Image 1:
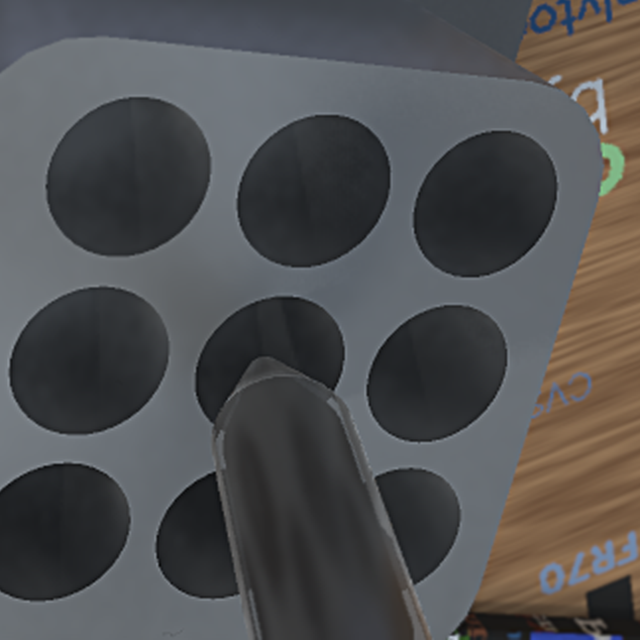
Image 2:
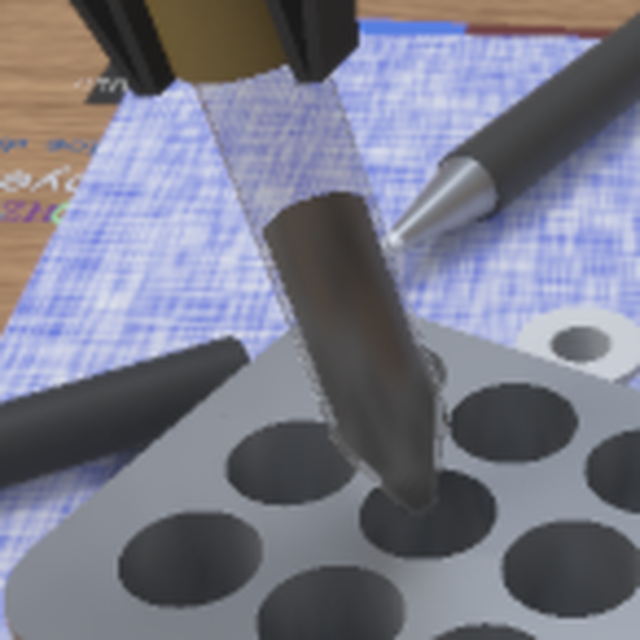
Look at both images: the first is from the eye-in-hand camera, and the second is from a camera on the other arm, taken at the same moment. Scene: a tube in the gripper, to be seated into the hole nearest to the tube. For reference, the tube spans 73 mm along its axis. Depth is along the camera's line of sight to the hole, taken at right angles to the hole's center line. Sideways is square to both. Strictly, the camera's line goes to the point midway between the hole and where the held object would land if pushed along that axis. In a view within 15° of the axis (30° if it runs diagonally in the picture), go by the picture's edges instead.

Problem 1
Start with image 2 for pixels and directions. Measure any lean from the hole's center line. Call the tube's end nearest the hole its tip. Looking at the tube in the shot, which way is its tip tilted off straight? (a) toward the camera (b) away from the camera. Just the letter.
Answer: a
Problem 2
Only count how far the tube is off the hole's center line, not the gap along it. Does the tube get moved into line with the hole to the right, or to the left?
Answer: right
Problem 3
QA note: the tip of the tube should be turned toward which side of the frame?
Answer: Left
